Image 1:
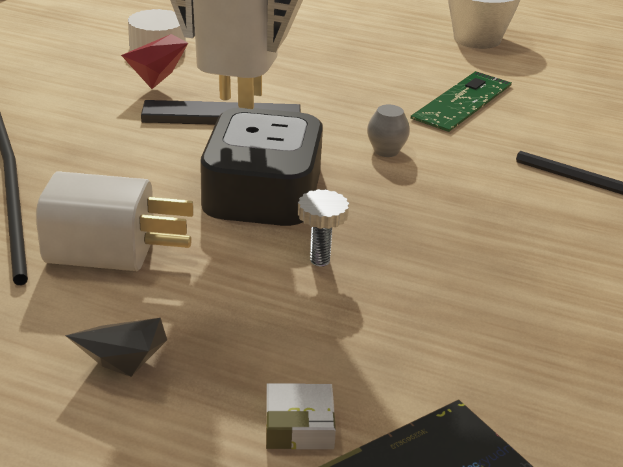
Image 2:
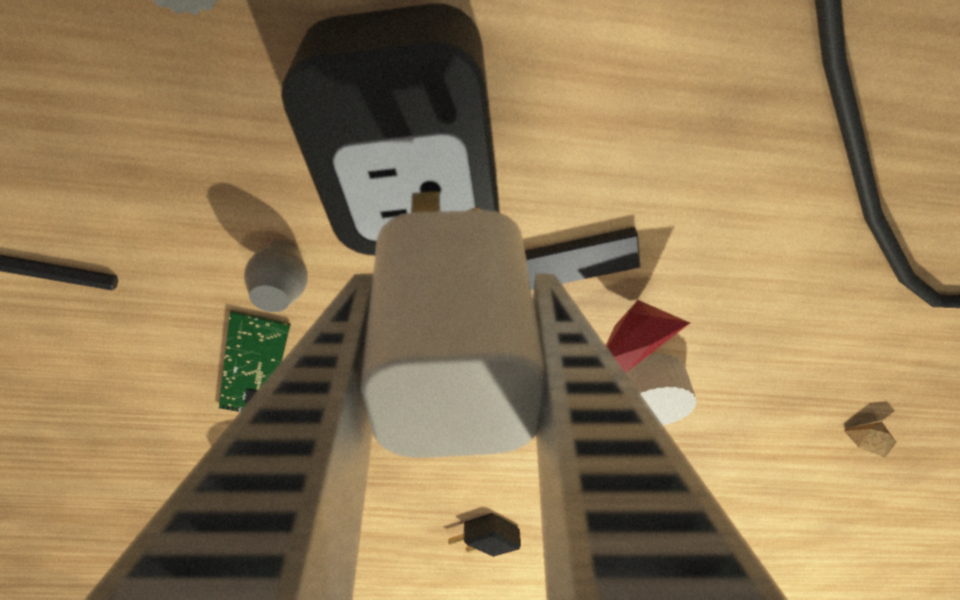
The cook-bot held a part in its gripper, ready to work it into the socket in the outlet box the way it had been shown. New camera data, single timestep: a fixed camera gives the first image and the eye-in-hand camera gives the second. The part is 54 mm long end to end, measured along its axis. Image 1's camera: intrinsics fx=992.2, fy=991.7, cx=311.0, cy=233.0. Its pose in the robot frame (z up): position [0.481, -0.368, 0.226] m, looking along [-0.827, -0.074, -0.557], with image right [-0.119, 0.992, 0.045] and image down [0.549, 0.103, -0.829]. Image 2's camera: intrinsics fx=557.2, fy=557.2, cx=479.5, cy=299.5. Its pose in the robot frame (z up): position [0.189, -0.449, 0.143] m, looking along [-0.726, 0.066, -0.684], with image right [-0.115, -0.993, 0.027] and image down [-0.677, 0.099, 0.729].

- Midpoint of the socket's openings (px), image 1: x=265, y=131
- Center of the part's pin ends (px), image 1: x=238, y=100
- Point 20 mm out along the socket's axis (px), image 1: x=266, y=88
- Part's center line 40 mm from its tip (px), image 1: x=236, y=9
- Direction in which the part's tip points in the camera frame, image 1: [-0.02, 0.83, 0.56]
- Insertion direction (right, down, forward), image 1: [-0.05, 0.83, 0.56]
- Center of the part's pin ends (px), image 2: x=449, y=215
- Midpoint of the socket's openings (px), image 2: x=408, y=192
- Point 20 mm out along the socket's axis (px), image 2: x=402, y=243
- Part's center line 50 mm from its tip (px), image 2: x=455, y=393
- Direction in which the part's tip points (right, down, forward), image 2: [-0.06, -0.73, 0.69]
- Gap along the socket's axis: 14.6 mm
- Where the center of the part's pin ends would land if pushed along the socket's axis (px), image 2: x=450, y=179
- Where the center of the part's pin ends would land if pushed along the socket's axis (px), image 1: x=238, y=131
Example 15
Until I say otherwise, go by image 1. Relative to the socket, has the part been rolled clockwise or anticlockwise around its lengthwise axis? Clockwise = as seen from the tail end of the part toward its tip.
Clockwise
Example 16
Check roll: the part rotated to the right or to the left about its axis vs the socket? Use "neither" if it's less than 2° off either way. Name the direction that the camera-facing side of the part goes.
Left
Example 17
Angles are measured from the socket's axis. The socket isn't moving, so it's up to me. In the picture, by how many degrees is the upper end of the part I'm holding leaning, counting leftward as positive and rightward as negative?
2°
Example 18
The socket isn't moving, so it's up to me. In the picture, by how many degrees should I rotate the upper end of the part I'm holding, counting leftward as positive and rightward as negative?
-2°
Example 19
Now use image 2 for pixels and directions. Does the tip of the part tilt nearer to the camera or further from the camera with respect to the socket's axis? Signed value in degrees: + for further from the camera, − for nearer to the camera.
0
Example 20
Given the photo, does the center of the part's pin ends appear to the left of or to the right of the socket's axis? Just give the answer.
Right
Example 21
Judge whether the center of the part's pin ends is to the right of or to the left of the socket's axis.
Right
